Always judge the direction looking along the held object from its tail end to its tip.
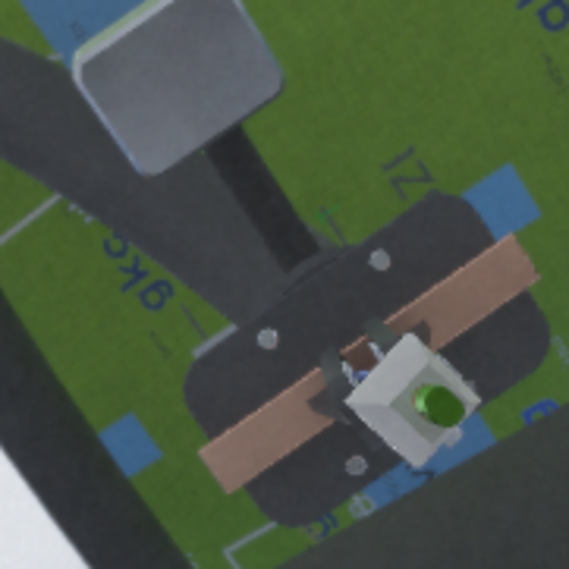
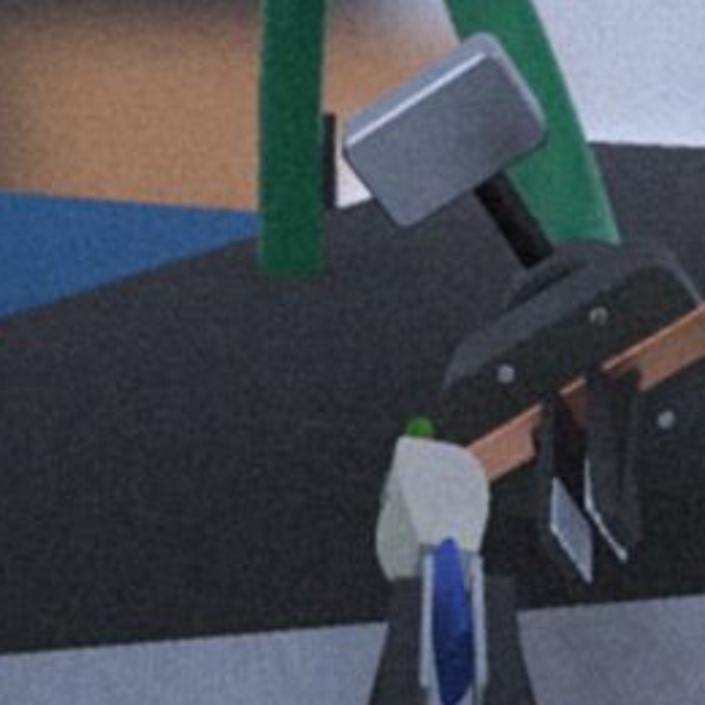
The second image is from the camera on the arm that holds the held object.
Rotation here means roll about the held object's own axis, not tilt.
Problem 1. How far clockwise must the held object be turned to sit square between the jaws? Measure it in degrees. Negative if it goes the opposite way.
-12.3
